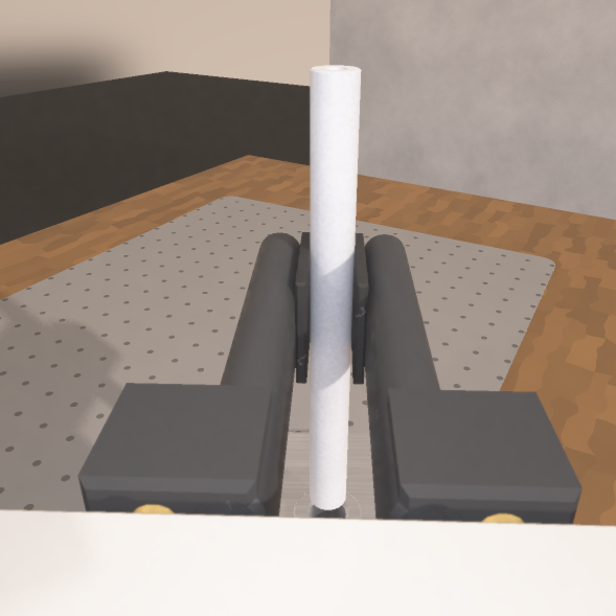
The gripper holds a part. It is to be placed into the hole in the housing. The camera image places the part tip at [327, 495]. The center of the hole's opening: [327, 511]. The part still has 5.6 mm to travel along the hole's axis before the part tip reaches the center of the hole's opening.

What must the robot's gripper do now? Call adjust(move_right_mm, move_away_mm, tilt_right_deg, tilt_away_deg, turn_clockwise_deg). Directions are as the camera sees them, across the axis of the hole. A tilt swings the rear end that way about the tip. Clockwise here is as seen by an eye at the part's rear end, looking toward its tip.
adjust(0.0, 0.1, 0, 0, 0)
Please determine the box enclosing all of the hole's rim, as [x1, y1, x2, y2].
[309, 497, 345, 526]
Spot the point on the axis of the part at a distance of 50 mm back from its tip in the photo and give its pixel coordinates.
[330, 327]
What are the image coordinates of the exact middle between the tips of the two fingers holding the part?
[331, 277]
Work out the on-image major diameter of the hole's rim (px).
37 px
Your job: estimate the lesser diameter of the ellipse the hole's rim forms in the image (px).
29 px
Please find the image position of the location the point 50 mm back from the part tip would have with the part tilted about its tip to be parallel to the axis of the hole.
[330, 327]
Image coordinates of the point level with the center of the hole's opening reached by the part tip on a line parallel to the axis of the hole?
[327, 511]
